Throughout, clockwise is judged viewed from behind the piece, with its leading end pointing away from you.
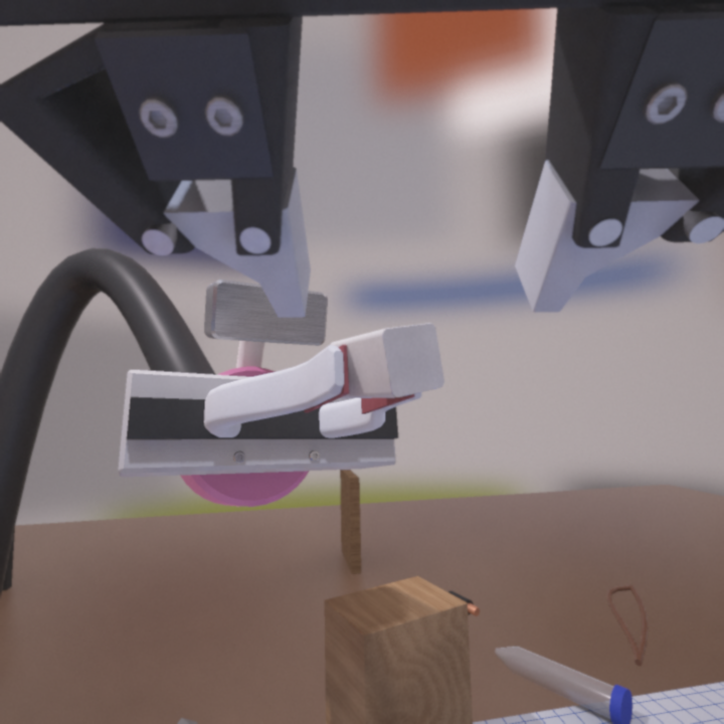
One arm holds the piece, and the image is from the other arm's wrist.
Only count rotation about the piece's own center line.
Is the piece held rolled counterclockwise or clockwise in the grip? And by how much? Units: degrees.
Clockwise, 13°
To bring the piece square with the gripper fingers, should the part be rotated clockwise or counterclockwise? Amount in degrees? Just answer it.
Counterclockwise, 13°
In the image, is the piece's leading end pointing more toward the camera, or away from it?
Toward
